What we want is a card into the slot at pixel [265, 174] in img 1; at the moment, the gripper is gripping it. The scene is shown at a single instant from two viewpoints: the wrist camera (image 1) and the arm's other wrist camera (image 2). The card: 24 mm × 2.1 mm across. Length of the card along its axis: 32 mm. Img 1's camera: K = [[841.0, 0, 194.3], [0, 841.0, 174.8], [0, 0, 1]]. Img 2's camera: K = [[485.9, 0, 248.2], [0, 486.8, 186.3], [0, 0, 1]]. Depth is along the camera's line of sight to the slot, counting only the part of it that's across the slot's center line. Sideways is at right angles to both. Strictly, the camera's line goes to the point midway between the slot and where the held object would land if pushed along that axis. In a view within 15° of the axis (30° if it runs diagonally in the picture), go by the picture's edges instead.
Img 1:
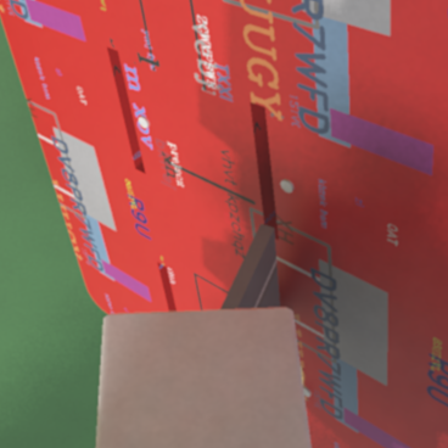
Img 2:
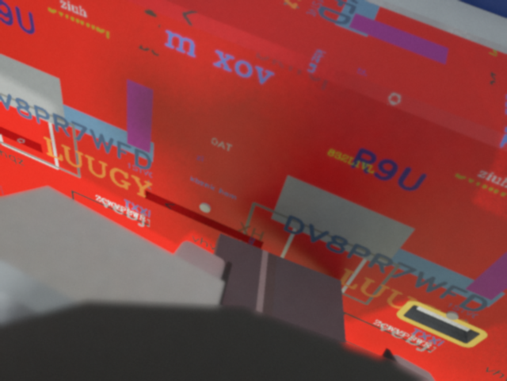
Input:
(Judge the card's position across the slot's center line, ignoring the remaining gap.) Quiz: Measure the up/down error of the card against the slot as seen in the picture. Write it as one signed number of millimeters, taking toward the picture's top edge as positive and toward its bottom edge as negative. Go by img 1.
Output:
-10.7 mm
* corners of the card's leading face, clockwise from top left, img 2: (220,232), (341,280), (335,287), (216,240)
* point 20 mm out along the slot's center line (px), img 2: (151,308)
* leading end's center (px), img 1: (271,268)
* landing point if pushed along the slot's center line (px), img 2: (283,250)
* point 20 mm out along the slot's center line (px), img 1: (169,257)
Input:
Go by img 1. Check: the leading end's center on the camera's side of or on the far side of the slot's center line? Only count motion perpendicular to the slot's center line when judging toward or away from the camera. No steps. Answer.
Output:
far side
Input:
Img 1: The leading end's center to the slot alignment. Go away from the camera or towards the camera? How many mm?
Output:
towards, 12.2 mm
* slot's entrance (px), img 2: (203,219)
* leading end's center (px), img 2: (279,260)
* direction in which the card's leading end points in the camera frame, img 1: [0.41, -0.76, 0.51]
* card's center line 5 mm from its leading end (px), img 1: (259,295)
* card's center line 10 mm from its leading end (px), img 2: (276,302)
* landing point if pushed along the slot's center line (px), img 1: (281,258)
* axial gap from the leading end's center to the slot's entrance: 2.3 mm
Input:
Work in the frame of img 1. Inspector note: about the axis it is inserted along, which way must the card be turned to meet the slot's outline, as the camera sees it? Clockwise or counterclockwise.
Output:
counterclockwise
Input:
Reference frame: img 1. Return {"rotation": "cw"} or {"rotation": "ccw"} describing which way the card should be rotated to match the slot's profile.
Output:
{"rotation": "ccw"}
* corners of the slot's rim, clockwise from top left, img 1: (249,101), (265,107), (278,240), (265,233)
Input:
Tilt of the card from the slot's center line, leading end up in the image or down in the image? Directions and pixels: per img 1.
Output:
up
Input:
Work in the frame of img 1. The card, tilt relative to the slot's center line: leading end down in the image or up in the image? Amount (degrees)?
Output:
up, 19 deg
